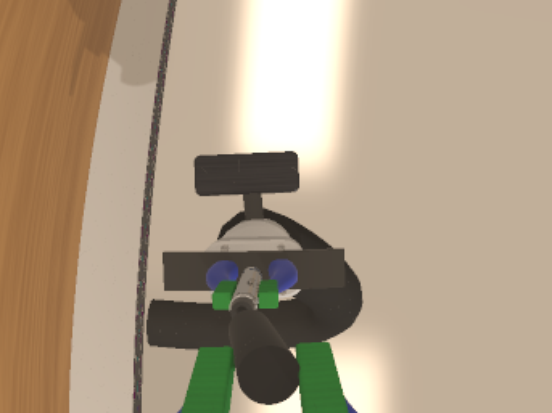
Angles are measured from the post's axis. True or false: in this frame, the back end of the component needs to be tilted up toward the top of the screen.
False
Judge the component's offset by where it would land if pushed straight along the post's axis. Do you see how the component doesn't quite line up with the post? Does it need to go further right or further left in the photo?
It needs to go further left.
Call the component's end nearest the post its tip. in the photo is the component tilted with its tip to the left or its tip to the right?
left
